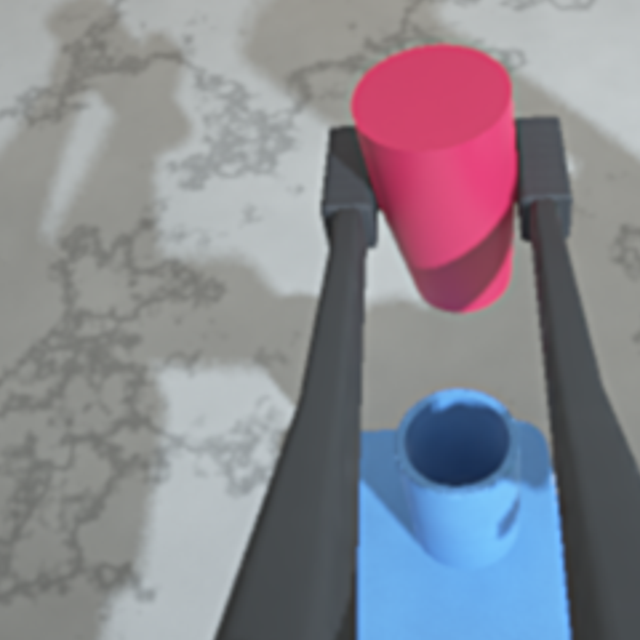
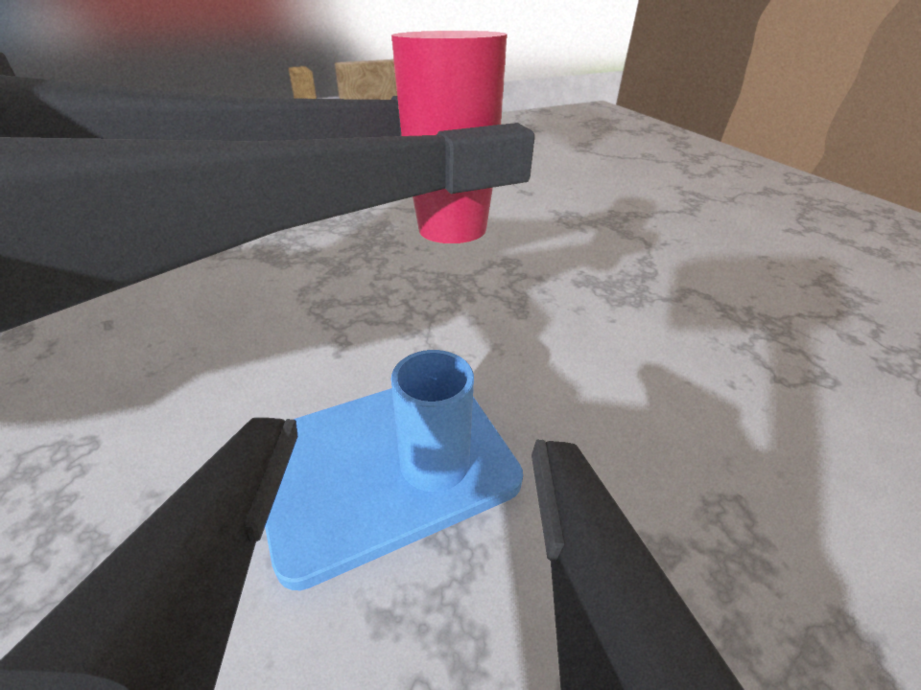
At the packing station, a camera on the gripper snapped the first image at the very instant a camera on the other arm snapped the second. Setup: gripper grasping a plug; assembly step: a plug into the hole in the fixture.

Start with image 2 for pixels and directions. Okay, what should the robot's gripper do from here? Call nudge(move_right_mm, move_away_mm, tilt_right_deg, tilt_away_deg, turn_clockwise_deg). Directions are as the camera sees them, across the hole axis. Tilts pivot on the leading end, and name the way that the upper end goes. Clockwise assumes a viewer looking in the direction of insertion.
nudge(-6.1, 1.6, 1, -3, 0)
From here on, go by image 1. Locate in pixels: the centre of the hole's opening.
(457, 440)
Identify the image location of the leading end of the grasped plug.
(462, 273)
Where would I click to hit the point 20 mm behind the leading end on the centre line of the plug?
(448, 197)
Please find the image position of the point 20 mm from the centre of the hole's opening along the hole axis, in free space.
(451, 395)
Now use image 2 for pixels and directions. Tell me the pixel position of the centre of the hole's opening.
(432, 375)
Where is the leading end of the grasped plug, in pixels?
(452, 229)
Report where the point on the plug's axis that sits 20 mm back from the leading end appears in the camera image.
(451, 147)
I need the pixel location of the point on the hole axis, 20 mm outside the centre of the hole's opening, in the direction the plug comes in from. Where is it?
(431, 328)
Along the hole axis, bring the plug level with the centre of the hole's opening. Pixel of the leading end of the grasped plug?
(451, 379)
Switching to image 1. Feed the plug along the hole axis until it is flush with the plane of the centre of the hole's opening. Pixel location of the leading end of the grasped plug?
(473, 420)
